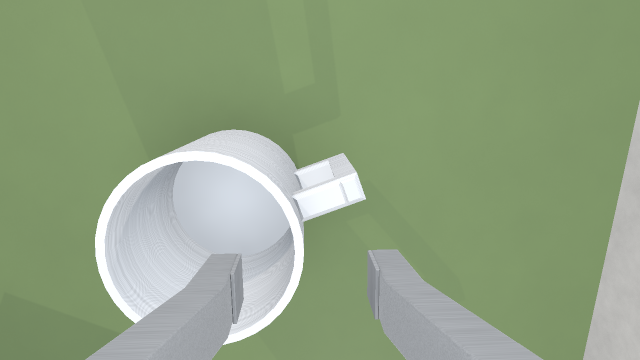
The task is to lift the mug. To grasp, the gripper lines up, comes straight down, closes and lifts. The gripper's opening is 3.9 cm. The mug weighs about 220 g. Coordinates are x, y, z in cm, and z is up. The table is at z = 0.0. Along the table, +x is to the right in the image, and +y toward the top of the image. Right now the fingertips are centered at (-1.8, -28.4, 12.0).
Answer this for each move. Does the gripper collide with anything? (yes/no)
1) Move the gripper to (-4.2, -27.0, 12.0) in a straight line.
no
